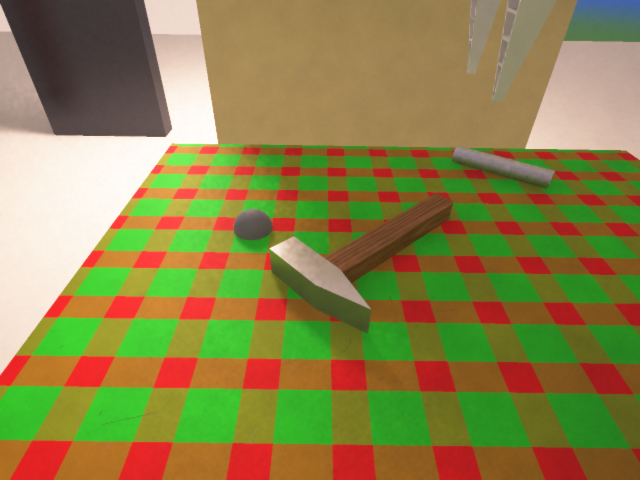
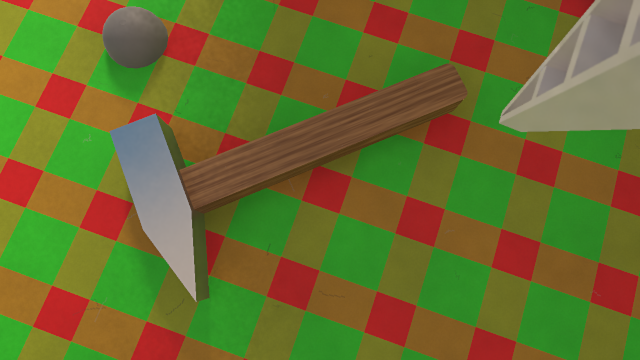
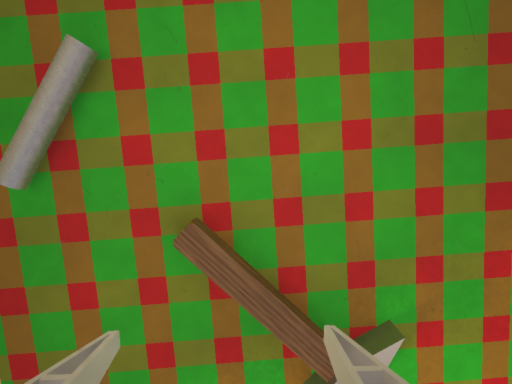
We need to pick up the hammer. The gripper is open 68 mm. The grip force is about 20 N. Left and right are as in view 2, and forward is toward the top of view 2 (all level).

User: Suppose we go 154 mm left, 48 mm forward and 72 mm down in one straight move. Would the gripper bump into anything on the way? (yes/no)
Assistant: no
